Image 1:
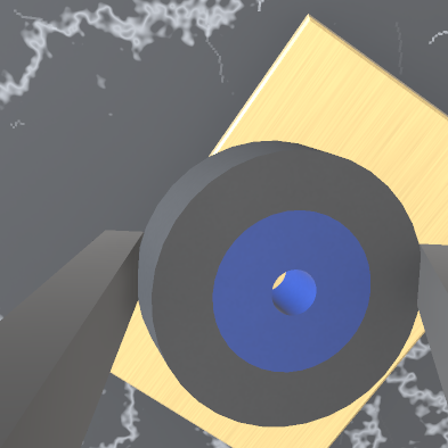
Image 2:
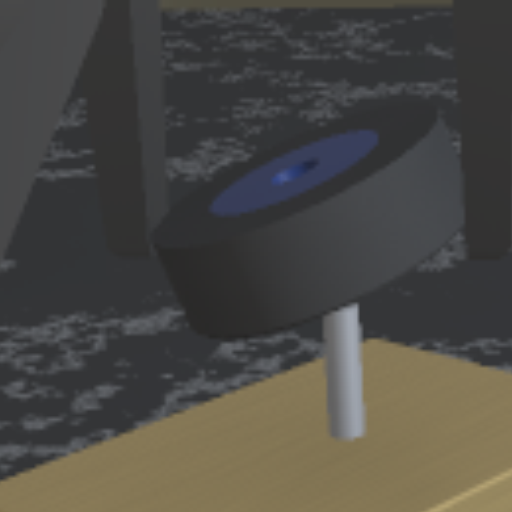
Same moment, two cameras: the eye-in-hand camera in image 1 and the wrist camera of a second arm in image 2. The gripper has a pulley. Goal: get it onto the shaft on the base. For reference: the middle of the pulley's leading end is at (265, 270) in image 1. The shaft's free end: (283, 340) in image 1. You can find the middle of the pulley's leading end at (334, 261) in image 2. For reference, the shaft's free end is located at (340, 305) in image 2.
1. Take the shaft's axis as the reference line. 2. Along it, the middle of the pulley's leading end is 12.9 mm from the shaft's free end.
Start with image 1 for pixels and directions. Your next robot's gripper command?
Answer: Tilt the pulley's back end 19 degrees left and 6 degrees away from the camera, pivoting on its leading end. Move the pulley 4.0 mm right and 19.7 mm away from the camera. Then push it straight on.
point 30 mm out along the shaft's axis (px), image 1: (281, 416)
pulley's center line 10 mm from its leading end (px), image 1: (283, 284)
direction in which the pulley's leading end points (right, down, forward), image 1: [-0.32, -0.20, 0.93]
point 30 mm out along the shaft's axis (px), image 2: (330, 123)
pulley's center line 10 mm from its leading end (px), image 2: (308, 202)
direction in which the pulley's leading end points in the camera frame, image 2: [0.39, 0.91, 0.11]
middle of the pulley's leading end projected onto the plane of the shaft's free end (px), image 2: (338, 344)
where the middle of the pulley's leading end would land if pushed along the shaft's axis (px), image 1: (267, 247)
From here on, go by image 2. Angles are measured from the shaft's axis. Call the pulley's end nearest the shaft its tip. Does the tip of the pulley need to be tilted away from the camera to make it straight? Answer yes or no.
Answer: no
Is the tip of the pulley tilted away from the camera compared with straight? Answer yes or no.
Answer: yes
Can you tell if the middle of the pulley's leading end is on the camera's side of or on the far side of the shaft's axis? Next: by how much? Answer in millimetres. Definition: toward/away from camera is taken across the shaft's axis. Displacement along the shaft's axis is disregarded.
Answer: 20.1 mm to the camera's side
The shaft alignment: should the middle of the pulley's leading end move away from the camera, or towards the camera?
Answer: away
